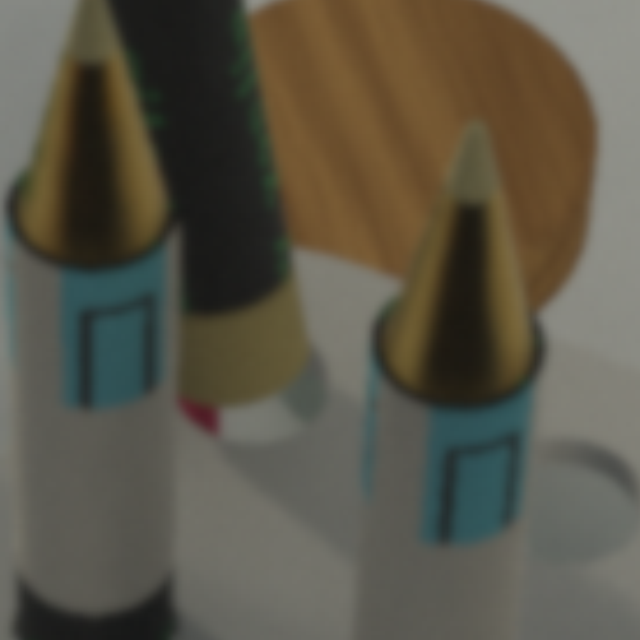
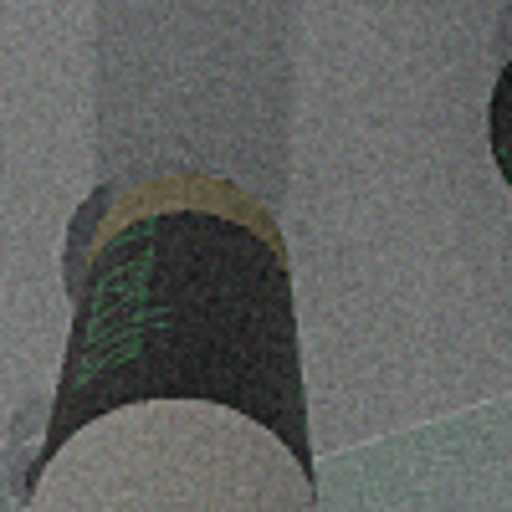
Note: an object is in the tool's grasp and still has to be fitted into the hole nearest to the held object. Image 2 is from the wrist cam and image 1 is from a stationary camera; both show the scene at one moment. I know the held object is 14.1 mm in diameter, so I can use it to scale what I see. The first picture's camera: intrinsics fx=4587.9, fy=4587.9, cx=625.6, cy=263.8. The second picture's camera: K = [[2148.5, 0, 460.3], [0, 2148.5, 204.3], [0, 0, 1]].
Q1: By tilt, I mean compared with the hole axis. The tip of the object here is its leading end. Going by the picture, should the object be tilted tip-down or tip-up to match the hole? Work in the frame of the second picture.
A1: tip-down

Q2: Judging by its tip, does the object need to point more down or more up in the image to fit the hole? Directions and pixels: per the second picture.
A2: down

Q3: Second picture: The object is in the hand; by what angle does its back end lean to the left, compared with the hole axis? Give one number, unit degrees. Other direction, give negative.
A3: 0

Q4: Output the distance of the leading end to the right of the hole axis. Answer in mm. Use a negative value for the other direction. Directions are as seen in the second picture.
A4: 2

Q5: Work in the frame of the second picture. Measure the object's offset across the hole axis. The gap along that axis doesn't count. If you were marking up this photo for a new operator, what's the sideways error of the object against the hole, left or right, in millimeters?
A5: Right, 2 mm
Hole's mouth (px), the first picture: (251, 381)
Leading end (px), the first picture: (237, 365)
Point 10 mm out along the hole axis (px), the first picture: (253, 313)
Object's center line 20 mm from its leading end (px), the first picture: (204, 200)
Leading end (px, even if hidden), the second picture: (189, 267)
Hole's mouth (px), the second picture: (166, 261)
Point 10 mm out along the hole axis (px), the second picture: (163, 264)
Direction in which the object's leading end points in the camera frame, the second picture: [-0.11, -0.23, 0.97]
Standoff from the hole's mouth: 4 mm
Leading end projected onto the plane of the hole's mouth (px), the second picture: (189, 266)
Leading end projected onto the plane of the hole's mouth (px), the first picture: (236, 389)
